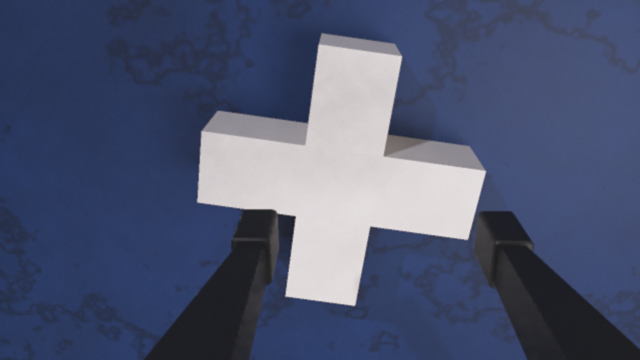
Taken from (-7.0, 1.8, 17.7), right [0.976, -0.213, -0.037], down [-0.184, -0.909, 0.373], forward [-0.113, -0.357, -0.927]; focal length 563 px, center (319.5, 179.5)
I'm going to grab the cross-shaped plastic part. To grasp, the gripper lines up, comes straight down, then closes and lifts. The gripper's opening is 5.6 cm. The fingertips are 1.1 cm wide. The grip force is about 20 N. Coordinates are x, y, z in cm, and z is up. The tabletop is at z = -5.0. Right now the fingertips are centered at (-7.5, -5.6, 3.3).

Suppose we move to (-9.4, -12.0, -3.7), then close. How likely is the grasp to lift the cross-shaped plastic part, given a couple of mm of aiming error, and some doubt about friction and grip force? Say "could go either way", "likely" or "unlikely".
unlikely
